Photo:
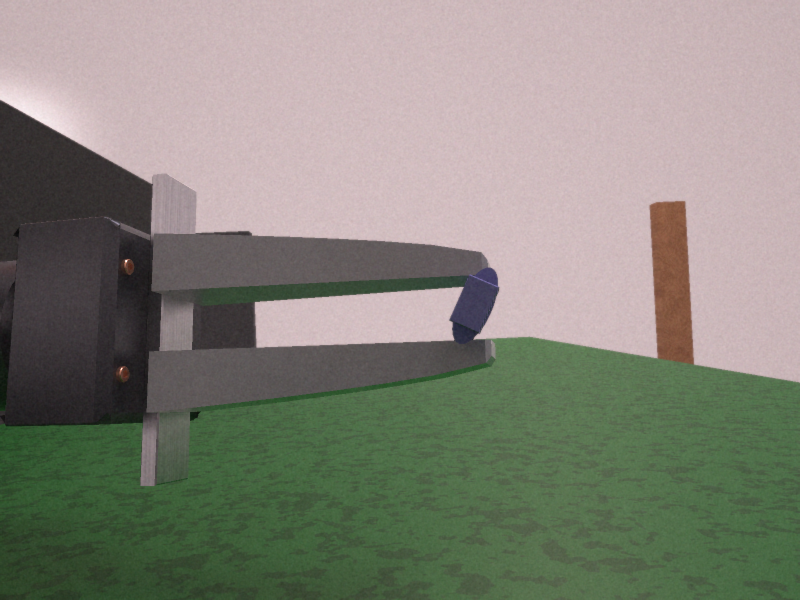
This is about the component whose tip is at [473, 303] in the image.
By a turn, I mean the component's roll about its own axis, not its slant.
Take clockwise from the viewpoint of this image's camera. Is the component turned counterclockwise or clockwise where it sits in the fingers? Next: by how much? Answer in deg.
26.2 degrees clockwise
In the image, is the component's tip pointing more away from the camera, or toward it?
Toward
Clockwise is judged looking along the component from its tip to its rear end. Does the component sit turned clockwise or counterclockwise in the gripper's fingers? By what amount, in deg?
26.2 degrees clockwise
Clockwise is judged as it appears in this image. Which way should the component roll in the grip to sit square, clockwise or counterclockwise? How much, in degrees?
26.2 degrees counterclockwise
